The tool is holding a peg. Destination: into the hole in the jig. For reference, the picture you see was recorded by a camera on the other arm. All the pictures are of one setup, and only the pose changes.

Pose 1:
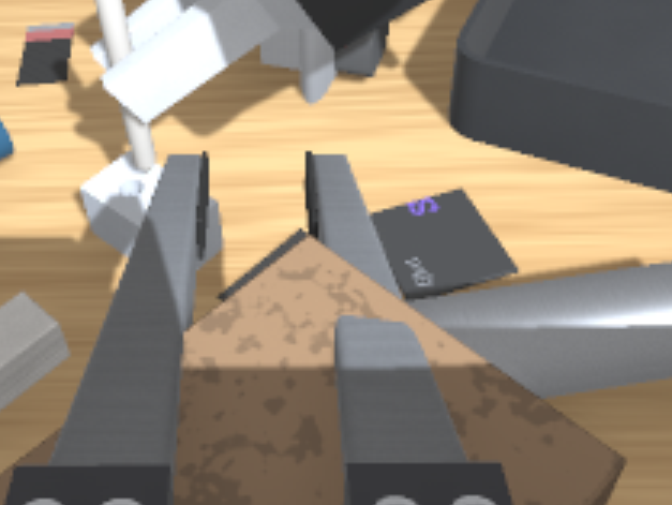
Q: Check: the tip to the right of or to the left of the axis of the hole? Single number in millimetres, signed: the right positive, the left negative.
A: 5.5
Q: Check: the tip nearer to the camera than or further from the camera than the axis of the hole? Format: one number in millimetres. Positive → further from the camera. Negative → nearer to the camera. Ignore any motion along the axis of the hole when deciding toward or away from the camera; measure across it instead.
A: 2.7
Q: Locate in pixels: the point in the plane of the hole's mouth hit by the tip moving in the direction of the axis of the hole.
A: (148, 177)

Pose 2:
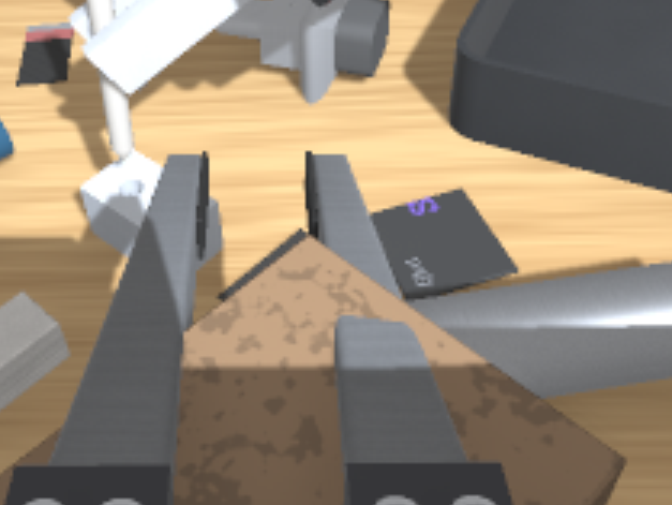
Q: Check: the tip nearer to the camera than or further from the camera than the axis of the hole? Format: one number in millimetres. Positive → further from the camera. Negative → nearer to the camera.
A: 1.4
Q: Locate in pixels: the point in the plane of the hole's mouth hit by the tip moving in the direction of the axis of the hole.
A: (130, 184)

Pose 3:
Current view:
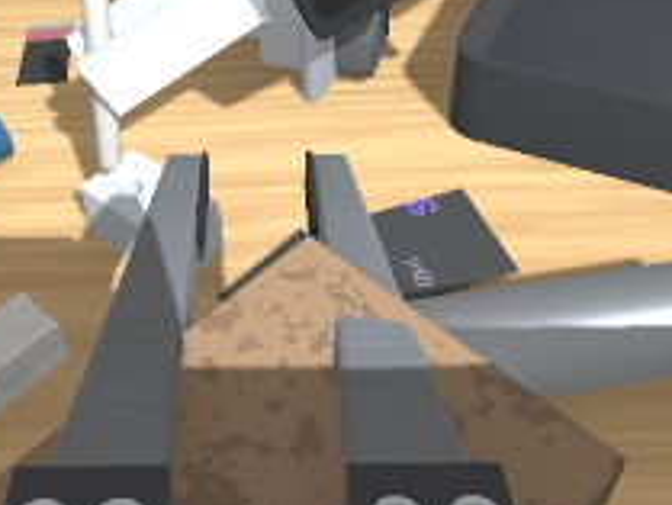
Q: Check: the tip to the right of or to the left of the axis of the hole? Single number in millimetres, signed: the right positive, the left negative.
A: -4.1
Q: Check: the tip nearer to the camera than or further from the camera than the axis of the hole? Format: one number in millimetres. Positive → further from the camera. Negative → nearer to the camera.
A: -0.5
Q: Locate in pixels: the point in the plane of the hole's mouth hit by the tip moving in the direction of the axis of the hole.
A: (116, 192)

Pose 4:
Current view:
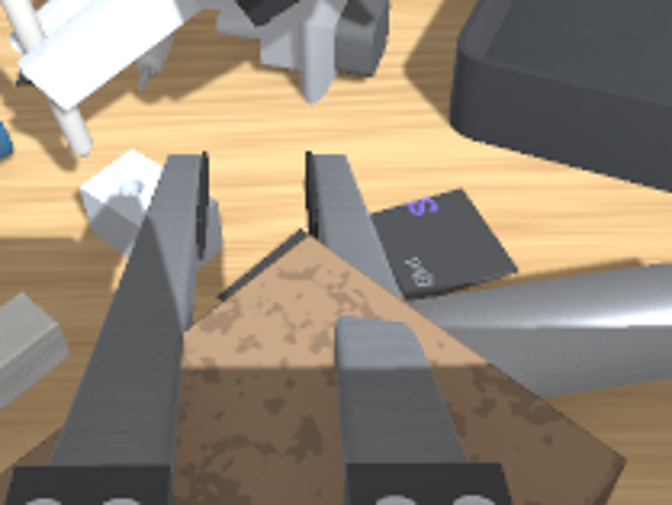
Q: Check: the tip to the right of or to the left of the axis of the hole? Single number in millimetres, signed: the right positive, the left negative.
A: -9.8
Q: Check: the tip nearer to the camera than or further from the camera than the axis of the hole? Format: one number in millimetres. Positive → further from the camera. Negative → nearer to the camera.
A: 6.2
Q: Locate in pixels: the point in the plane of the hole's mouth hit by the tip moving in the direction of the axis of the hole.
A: (93, 181)

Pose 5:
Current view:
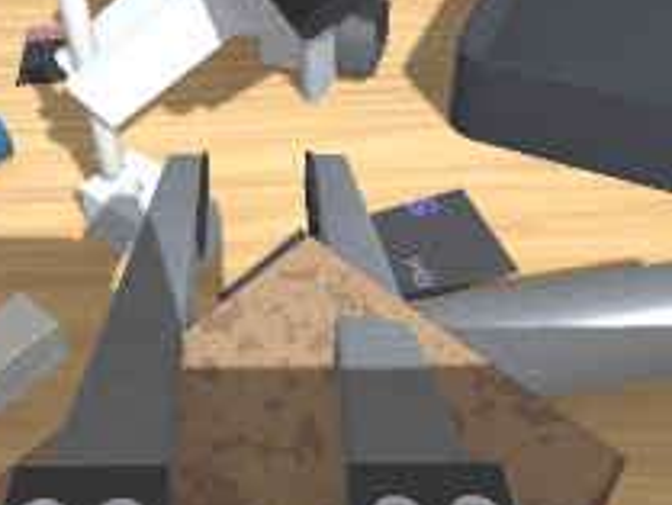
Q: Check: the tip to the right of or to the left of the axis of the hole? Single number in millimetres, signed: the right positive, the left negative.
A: -3.5
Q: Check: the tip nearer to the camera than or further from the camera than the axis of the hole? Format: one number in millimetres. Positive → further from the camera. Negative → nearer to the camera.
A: -0.4
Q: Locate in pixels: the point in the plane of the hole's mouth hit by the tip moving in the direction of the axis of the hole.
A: (118, 191)

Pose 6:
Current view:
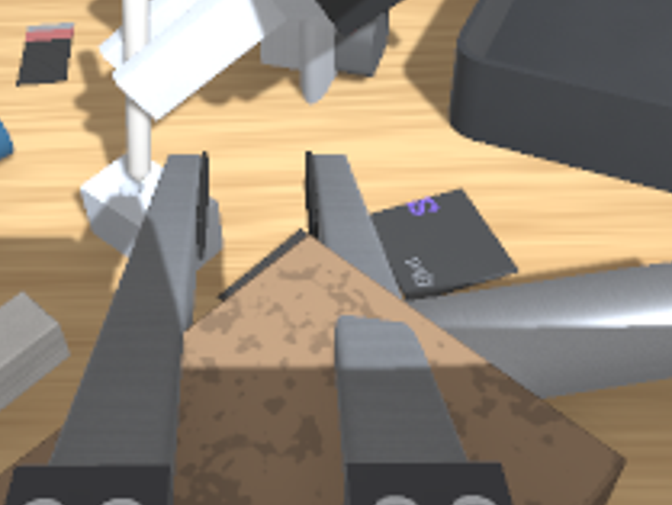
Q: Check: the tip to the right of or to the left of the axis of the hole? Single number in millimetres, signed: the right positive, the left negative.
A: 2.8
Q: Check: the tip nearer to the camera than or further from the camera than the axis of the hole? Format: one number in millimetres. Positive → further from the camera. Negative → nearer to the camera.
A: 0.3
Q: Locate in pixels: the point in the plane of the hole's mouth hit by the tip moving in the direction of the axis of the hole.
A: (140, 185)

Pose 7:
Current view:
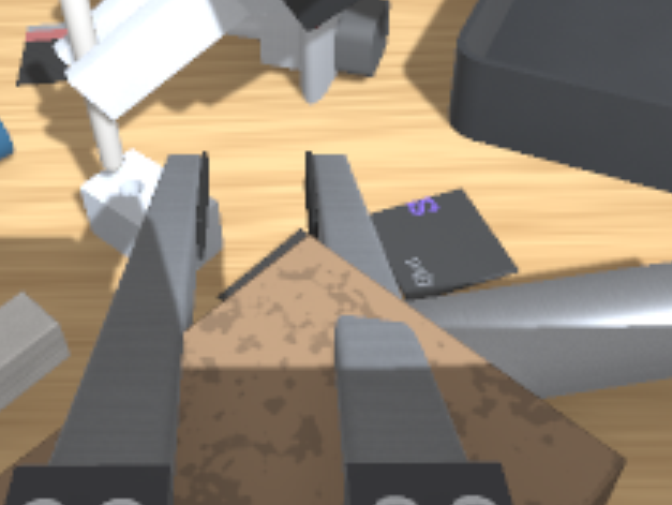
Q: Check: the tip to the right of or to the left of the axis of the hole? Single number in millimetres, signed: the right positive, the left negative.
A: -3.1
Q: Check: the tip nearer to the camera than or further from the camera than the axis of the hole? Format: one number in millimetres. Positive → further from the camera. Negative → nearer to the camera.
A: -1.8
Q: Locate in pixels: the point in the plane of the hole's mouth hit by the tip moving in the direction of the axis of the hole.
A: (121, 195)

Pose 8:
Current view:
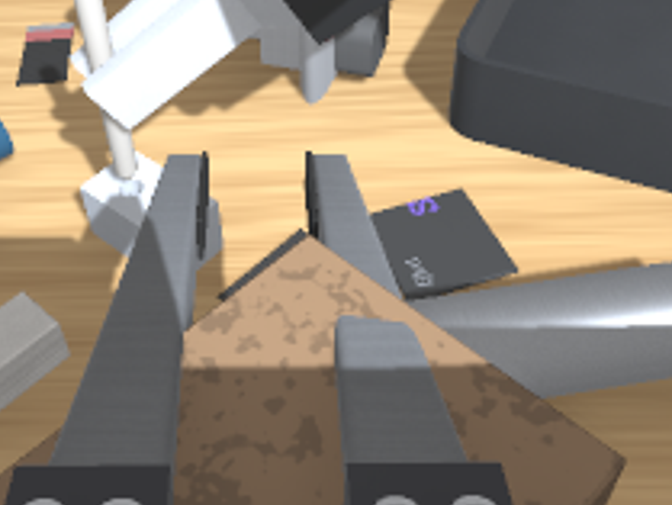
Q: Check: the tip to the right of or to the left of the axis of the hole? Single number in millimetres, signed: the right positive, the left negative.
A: 0.0
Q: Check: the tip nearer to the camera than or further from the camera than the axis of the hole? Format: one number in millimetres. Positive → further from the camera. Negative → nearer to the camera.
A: 0.0
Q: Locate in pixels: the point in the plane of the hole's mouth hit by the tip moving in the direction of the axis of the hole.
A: (130, 188)
